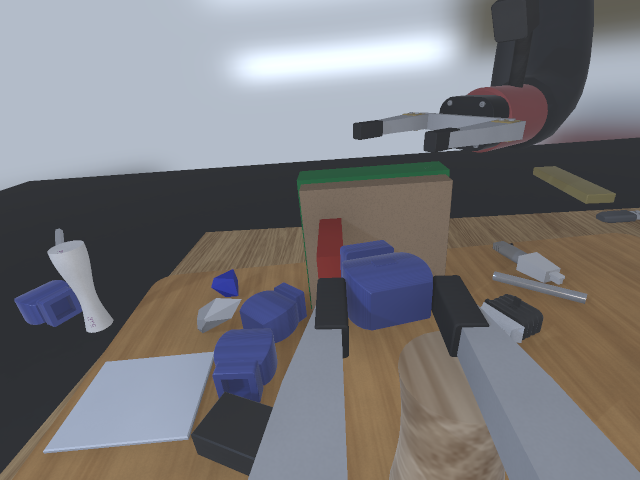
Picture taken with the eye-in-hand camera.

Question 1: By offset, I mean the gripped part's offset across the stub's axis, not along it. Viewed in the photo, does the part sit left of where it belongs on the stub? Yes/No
No
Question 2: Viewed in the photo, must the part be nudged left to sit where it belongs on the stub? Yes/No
Yes
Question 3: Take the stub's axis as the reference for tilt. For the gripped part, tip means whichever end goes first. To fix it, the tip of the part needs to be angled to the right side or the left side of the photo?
It needs to be angled to the right side.
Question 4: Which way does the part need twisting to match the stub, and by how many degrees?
Counterclockwise, 2°
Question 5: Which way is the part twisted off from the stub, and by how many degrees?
Clockwise, 2°
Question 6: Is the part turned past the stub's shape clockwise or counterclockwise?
clockwise
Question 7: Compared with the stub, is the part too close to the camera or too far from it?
Too close
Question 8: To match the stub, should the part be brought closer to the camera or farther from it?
Farther
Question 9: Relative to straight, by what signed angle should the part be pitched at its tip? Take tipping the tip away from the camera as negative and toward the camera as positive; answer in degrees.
+3°
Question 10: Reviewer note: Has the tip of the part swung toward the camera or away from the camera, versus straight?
The tip has swung 3° away from the camera.
